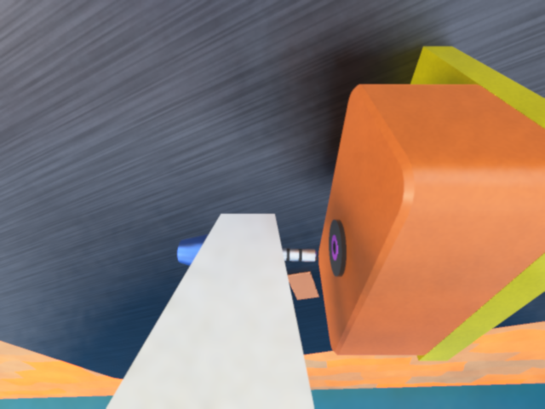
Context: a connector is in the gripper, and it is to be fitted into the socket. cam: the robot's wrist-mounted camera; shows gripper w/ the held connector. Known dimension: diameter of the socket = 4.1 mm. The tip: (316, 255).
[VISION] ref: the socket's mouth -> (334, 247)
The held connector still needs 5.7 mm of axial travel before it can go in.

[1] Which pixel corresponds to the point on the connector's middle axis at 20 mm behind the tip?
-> (247, 253)

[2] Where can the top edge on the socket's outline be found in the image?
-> (334, 240)

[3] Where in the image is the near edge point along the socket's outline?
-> (336, 247)

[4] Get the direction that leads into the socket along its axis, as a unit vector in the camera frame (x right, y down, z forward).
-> [1.00, 0.00, 0.00]

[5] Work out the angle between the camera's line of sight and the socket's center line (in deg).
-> 77

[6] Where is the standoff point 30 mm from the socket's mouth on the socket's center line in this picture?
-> (233, 247)

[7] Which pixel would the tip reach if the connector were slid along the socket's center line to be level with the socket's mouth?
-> (336, 255)

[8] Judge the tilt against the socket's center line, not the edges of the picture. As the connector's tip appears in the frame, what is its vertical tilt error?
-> Tip tilted down

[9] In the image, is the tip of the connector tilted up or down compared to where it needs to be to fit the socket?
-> down

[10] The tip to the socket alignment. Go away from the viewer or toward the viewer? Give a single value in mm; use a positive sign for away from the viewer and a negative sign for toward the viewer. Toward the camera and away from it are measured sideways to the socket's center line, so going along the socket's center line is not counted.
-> 1.5

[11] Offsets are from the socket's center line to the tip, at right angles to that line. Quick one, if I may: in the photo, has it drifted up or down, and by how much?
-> Down, 2.3 mm

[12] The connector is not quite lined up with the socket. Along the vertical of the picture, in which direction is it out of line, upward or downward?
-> Downward
